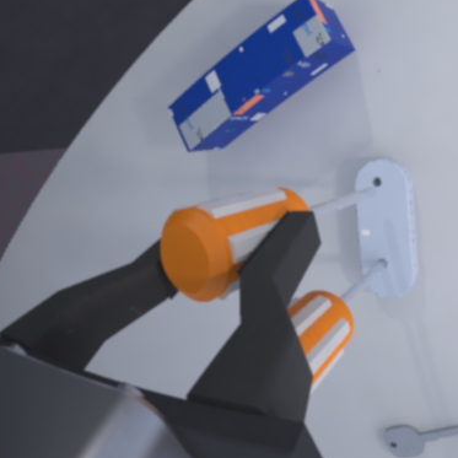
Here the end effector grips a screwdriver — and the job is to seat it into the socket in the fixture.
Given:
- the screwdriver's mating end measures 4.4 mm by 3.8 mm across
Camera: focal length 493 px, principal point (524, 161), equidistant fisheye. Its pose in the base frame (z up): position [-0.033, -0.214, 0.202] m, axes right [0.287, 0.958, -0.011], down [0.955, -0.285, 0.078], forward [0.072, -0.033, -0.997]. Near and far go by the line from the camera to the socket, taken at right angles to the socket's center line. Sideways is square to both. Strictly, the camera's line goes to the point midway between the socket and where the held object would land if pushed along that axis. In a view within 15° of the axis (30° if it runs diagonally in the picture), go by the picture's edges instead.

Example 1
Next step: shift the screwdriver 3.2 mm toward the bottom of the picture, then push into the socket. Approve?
No. That move goes the wrong way. Tilt the screwdriver's rear end 3° to the near side, pivoting on its tip. Move the screwdriver 3.2 mm toward the top of the picture. Then slide it straight in.

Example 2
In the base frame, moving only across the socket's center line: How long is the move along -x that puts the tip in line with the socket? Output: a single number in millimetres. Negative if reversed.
3.1

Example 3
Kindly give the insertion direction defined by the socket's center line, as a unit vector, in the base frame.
[0.00, 0.00, -1.00]

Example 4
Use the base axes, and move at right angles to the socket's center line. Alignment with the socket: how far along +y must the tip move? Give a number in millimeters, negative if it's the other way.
-0.6
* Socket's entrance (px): (376, 182)
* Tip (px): (372, 191)
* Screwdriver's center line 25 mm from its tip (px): (350, 199)
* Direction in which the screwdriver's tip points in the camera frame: [0.07, -0.07, 1.00]
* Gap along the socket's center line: 10.4 mm
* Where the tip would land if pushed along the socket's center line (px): (379, 188)
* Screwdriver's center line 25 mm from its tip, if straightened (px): (353, 200)
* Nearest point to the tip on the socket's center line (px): (369, 185)
